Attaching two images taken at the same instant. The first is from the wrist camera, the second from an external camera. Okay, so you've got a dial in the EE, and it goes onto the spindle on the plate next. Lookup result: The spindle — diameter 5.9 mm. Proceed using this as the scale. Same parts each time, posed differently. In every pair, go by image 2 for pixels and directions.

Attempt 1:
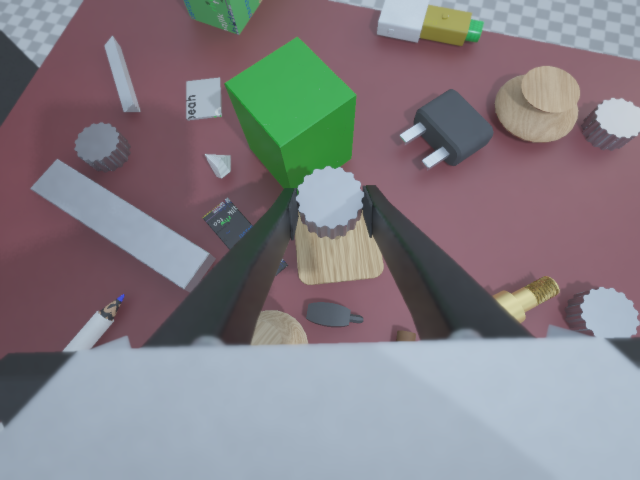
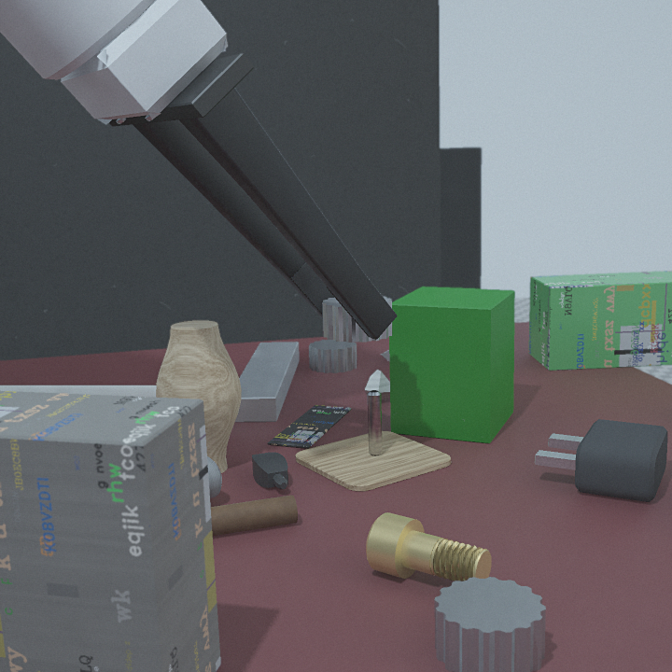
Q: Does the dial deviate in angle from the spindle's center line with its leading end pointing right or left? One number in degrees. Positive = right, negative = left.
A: 0

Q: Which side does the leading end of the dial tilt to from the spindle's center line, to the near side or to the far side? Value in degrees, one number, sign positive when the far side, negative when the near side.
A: 0
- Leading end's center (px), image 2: (357, 334)
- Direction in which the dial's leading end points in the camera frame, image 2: [0.03, 0.98, 0.22]
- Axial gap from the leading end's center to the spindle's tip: 24.9 mm

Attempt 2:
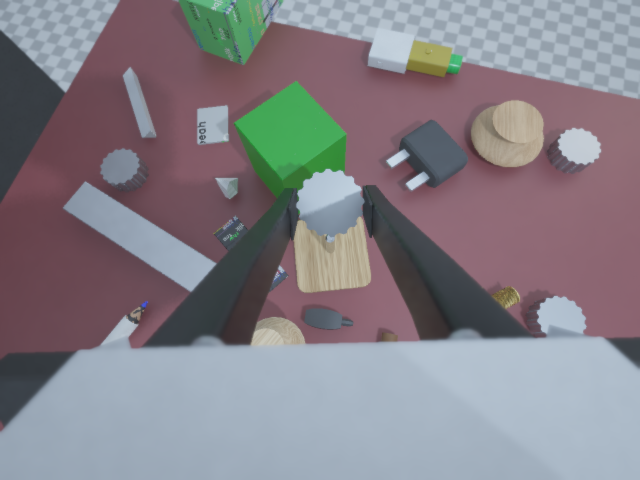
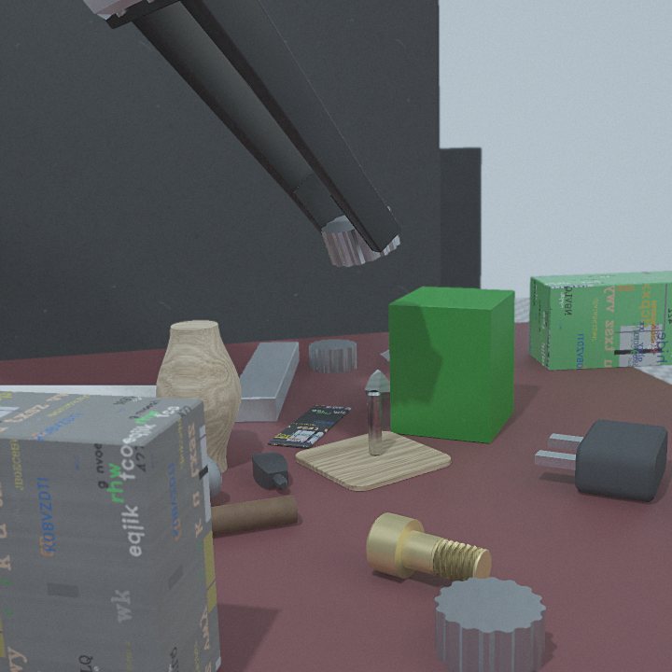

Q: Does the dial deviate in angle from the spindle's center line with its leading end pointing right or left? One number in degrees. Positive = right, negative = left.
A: 16

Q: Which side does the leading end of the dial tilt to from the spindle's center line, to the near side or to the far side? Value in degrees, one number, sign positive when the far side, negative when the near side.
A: 10
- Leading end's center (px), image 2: (366, 252)
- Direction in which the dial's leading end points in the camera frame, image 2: [0.32, 0.88, 0.35]
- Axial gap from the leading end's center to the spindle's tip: 59.7 mm
